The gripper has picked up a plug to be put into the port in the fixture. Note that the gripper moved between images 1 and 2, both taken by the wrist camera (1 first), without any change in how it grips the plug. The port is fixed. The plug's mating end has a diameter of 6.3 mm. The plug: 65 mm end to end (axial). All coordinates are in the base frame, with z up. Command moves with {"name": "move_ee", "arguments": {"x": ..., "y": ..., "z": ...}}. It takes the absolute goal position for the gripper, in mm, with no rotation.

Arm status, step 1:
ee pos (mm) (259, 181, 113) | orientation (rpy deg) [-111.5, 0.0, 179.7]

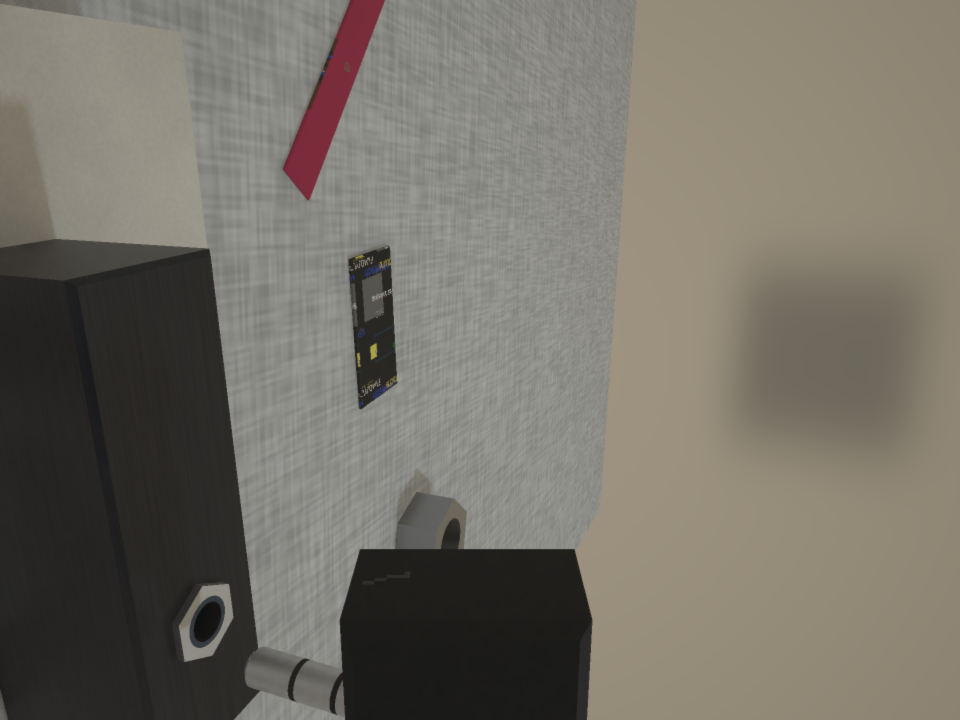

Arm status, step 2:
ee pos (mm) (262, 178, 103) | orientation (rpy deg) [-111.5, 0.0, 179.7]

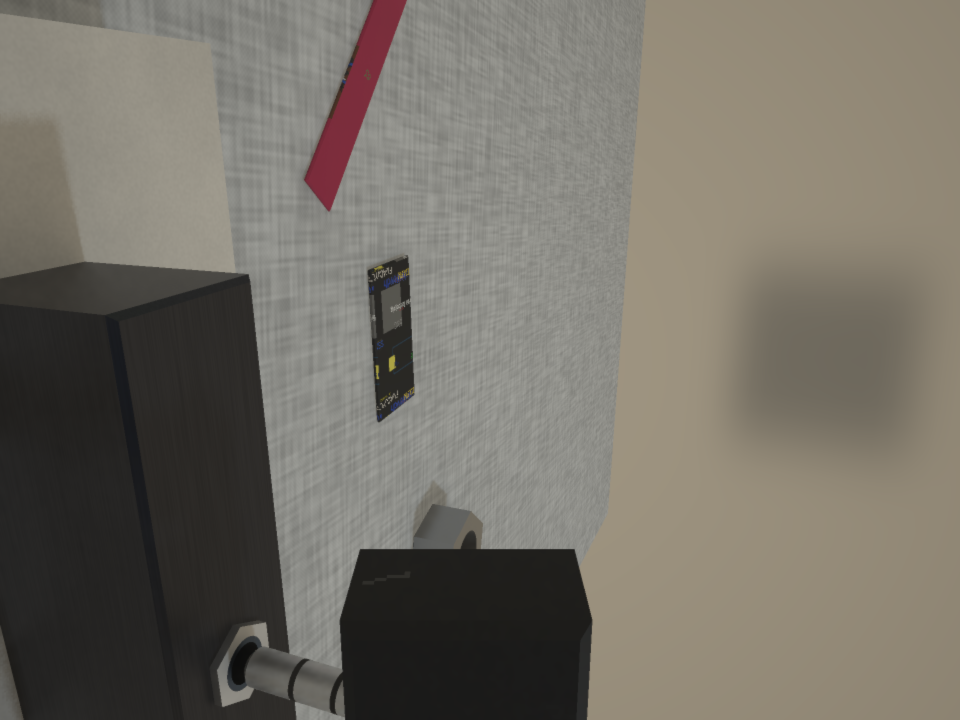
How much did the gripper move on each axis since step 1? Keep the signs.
(3, -3, -10)
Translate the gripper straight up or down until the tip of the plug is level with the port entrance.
{"name": "move_ee", "arguments": {"x": 262, "y": 178, "z": 101}}
